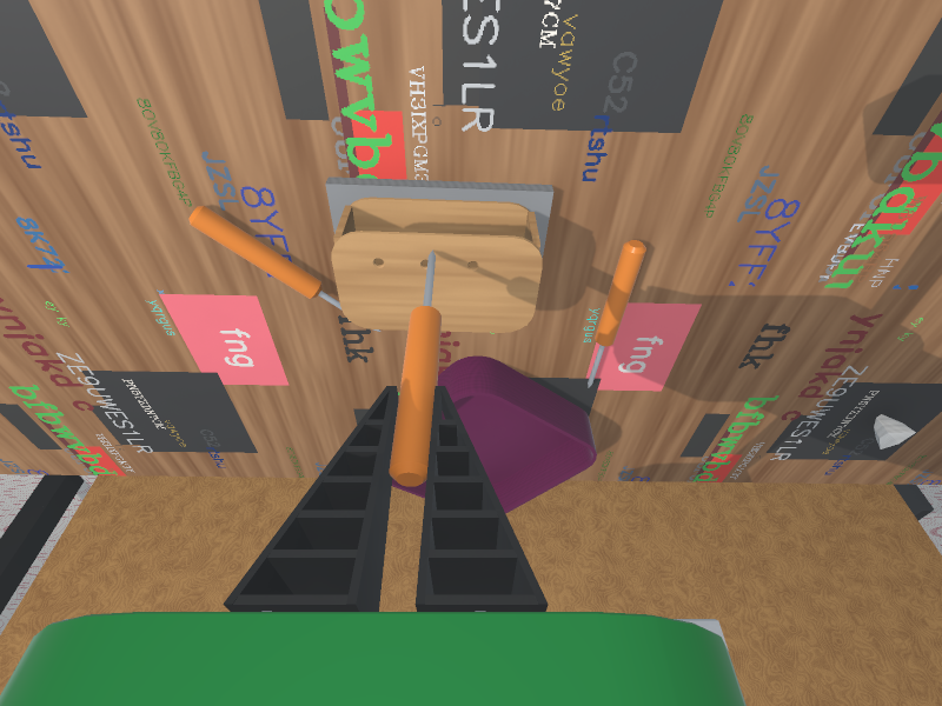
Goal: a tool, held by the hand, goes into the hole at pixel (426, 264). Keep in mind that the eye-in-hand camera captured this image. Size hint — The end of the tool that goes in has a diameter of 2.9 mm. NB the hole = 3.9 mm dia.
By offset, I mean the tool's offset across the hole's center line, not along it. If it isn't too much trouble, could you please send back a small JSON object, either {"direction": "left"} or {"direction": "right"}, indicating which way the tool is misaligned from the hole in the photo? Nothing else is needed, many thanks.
{"direction": "right"}
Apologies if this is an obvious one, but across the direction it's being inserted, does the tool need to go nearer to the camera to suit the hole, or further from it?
further
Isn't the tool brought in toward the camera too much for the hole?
Yes
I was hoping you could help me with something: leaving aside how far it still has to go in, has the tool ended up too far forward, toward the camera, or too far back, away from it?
forward
